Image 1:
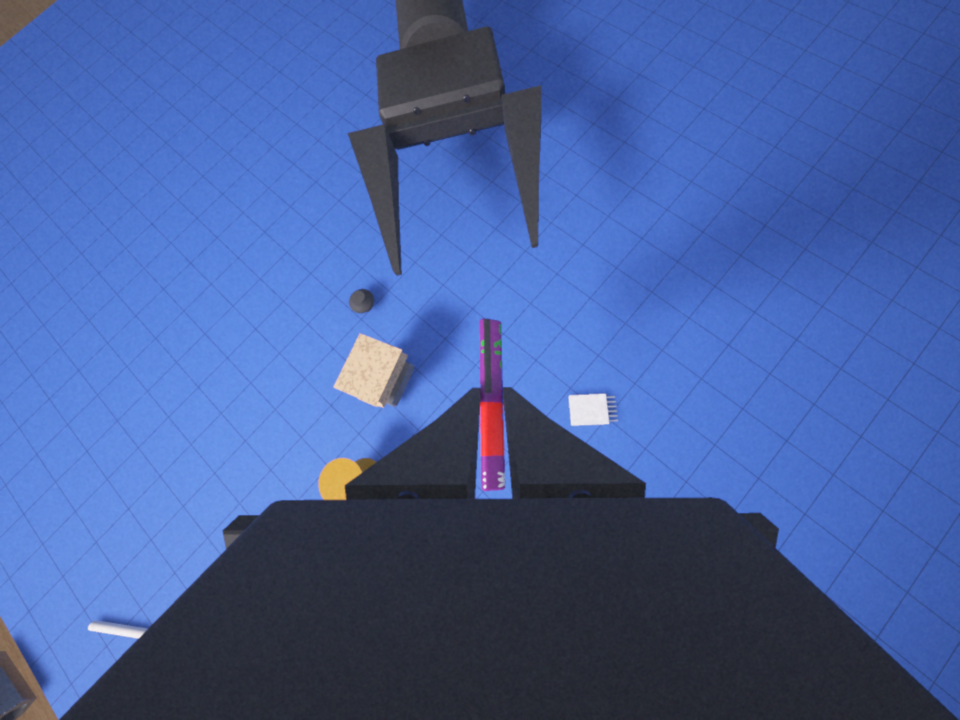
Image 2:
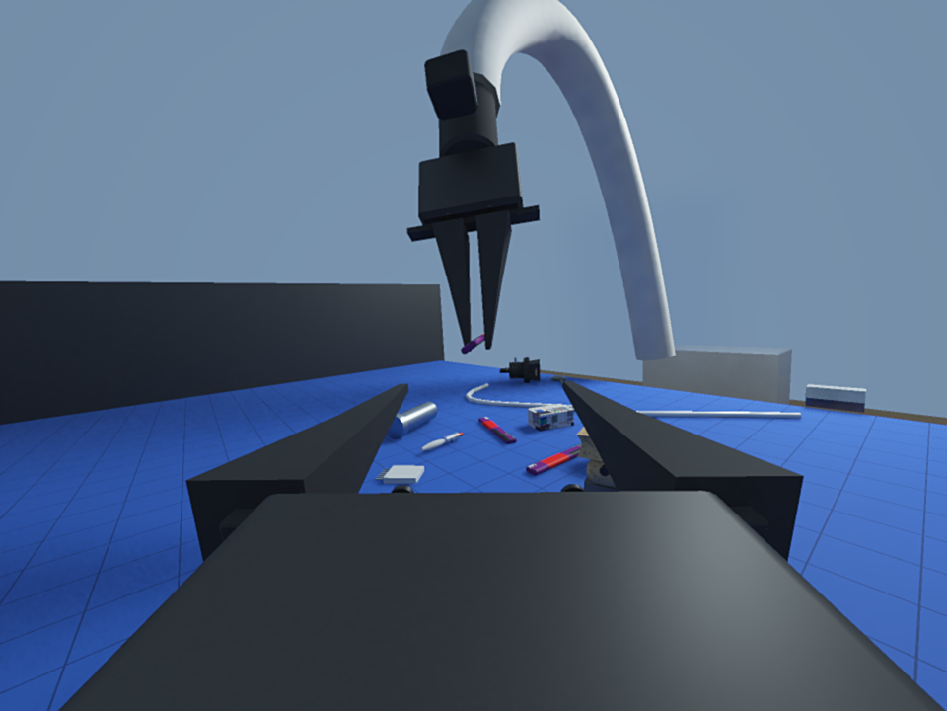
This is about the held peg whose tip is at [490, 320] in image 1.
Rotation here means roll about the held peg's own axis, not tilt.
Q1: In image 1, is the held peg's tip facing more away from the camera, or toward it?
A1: Away
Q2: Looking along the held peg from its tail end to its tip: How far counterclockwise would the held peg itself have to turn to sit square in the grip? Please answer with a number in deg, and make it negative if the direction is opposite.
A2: 29
